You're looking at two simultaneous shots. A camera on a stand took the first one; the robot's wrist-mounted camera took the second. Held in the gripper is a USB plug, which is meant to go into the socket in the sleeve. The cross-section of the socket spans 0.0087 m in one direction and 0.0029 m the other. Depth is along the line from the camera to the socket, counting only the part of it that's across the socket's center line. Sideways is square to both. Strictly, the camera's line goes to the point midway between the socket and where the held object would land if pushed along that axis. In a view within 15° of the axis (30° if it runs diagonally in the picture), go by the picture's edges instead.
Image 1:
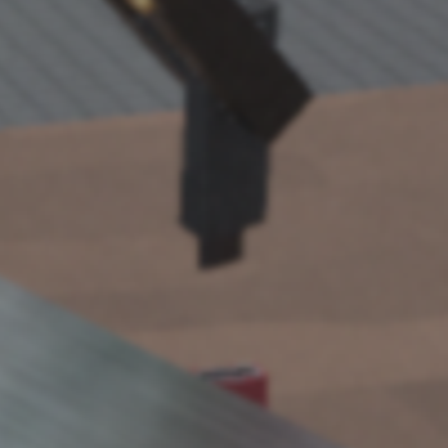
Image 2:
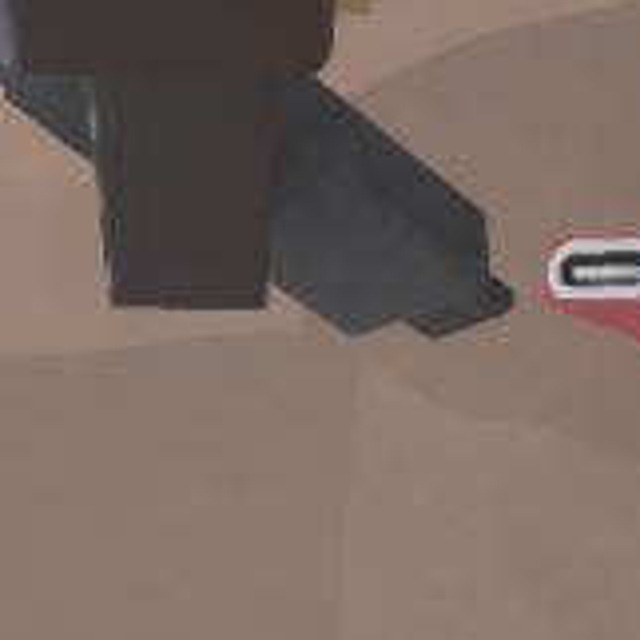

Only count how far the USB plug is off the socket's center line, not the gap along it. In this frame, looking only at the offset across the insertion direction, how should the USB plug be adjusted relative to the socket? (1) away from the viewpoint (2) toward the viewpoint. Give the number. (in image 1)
2

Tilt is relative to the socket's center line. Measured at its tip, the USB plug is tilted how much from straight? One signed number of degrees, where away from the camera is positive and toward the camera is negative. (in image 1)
+10°

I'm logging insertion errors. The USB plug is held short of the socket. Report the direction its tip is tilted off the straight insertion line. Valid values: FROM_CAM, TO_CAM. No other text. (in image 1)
FROM_CAM

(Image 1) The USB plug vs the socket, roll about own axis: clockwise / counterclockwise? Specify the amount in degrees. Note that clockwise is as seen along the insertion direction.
19° counterclockwise

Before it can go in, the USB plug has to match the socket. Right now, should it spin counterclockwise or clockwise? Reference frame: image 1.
clockwise

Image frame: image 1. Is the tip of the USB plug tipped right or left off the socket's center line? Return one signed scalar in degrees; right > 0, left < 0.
-3

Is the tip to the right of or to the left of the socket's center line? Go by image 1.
Left

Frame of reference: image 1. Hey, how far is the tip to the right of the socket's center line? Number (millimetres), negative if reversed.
-1.3

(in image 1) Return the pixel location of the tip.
(219, 263)

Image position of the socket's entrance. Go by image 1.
(227, 373)

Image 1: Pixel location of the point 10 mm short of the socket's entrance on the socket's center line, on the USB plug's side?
(228, 311)

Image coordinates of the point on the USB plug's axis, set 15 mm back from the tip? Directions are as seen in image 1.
(224, 177)

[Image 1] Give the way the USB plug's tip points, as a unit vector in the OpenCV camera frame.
[0.00, 0.87, 0.50]

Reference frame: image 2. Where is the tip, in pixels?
(470, 314)

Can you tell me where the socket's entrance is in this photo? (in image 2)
(603, 269)

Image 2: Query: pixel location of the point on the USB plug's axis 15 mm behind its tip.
(353, 229)

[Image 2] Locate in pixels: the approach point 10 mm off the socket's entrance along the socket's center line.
(531, 238)

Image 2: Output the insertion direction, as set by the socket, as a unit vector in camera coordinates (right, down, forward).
[0.66, 0.14, 0.74]

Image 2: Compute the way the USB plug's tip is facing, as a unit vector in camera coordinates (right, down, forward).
[0.62, 0.32, 0.72]

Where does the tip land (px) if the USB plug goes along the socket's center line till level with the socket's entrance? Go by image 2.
(581, 357)

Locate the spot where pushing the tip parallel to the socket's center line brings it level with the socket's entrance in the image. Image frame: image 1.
(219, 356)
